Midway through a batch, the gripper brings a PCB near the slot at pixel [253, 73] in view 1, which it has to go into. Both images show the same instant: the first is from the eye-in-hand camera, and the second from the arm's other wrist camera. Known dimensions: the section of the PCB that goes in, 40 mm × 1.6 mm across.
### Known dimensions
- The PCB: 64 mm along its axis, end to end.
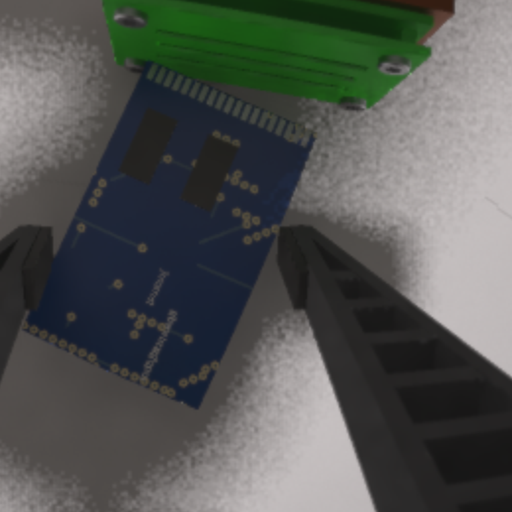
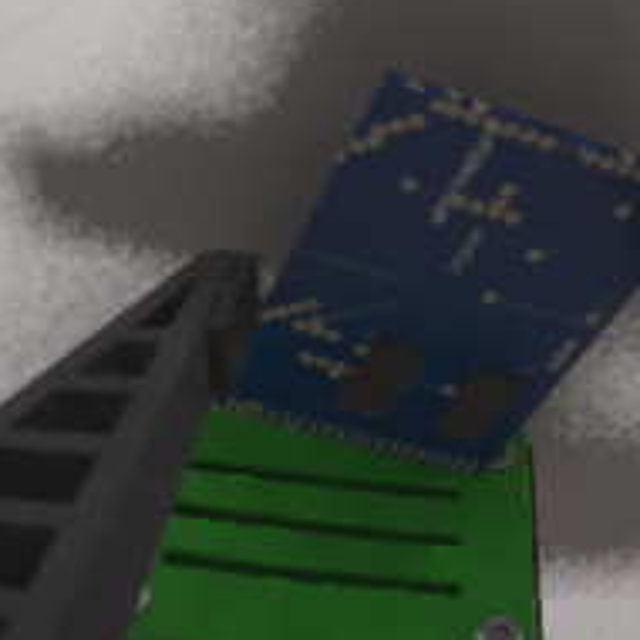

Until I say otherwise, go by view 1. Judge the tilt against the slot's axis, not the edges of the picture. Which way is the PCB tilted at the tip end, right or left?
Right
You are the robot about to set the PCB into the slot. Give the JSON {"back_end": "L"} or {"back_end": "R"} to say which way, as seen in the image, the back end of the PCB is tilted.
{"back_end": "L"}
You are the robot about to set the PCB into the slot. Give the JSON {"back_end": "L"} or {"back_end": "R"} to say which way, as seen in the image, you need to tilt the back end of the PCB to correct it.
{"back_end": "R"}
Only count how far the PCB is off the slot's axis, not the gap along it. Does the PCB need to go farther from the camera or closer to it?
Closer to the camera, by 3.3 mm.
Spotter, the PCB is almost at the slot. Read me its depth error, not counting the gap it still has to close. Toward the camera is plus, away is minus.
-3.3 mm
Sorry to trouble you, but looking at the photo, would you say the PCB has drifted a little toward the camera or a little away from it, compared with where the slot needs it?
away
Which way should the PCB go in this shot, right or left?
It should go right.
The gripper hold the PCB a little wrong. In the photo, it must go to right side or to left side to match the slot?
Right side
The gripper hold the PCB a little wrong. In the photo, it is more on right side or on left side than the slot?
Left side
